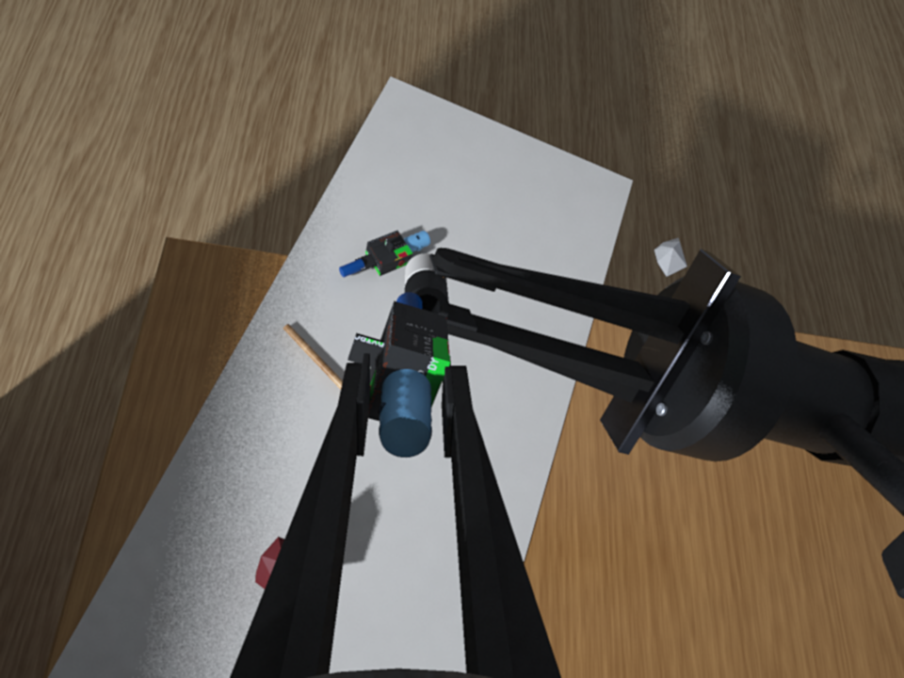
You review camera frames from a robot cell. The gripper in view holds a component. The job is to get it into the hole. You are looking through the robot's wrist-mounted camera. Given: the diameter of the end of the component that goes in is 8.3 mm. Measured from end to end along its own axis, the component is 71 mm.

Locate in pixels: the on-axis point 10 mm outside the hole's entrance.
[427, 321]

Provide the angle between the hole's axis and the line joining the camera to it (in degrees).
25 deg

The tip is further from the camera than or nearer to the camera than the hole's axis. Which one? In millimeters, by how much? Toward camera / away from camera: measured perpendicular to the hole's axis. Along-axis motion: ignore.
nearer, 4 mm

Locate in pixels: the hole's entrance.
[426, 307]

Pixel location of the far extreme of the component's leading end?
[409, 314]

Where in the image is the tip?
[408, 303]

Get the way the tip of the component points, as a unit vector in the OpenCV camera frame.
[-0.04, -0.46, 0.88]

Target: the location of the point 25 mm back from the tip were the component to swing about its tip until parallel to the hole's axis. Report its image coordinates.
[407, 340]

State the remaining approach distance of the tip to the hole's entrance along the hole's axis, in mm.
7 mm

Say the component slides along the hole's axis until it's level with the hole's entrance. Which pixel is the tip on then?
[409, 295]

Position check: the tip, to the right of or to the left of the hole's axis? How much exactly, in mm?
left, 6 mm

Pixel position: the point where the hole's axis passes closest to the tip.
[426, 316]

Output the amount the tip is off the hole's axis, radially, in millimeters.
7 mm
